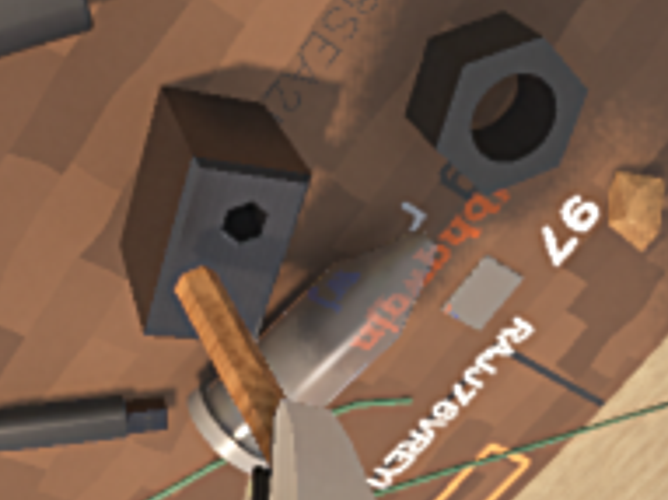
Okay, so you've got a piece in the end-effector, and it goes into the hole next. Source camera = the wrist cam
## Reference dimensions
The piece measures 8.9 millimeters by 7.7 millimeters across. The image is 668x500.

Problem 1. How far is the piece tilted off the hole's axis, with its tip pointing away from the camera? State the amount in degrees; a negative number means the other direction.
-25

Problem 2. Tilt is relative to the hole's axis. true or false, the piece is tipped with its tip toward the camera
true

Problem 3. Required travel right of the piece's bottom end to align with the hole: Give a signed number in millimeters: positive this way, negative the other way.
14.0

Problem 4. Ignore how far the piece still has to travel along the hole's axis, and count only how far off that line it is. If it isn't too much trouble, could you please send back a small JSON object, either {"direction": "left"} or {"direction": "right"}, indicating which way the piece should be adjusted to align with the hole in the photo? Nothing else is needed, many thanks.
{"direction": "right"}

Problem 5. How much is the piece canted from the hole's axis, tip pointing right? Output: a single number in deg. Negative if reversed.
-5

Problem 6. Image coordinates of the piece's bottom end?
(195, 280)

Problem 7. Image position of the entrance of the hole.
(245, 223)

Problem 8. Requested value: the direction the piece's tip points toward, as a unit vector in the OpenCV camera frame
[-0.46, -0.77, 0.45]

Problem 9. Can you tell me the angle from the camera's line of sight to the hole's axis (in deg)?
34°

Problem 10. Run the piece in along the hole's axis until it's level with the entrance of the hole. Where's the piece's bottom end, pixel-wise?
(184, 250)

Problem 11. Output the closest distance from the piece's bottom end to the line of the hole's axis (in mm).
14.0 mm
